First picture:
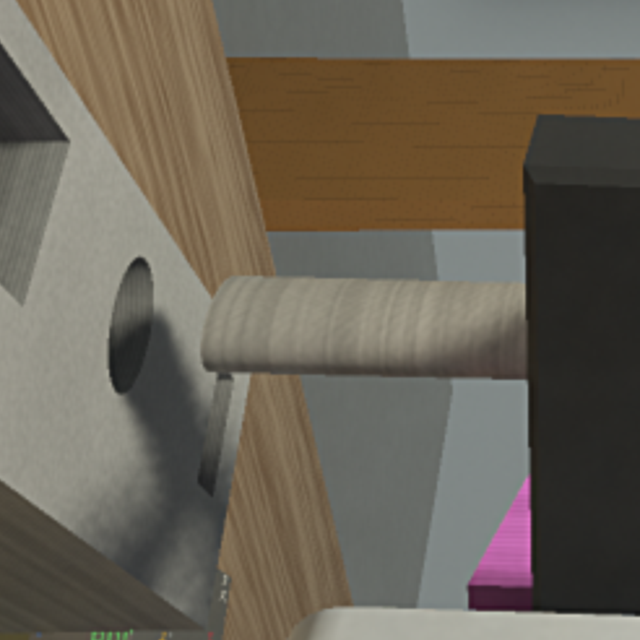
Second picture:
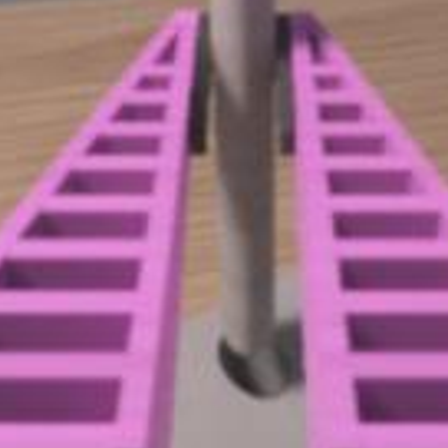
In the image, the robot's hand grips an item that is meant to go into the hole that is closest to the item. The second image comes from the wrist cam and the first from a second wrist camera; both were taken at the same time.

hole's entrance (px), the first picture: [131, 324]
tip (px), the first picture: [224, 322]
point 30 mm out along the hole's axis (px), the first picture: [396, 322]
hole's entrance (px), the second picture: [253, 362]
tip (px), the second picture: [248, 318]
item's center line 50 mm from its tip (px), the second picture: [243, 61]
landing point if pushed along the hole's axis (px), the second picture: [250, 366]
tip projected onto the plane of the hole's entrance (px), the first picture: [128, 323]
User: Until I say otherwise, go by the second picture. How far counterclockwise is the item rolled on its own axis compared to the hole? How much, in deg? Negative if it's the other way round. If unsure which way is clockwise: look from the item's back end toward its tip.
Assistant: -32
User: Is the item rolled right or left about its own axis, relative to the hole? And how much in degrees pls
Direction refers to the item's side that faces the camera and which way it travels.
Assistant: left, 32°
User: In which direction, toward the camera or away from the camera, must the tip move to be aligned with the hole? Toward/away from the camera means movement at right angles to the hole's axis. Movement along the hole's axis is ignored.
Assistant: away
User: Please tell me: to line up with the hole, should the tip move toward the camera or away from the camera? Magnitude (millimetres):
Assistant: away, 1 mm
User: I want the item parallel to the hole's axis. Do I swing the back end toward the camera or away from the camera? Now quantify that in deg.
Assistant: away, 2°
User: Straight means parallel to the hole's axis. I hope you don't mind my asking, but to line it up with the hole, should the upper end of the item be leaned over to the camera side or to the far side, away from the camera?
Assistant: Far side
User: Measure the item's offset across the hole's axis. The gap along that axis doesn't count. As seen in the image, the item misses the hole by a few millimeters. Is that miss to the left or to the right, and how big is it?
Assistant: To the left, 1 mm
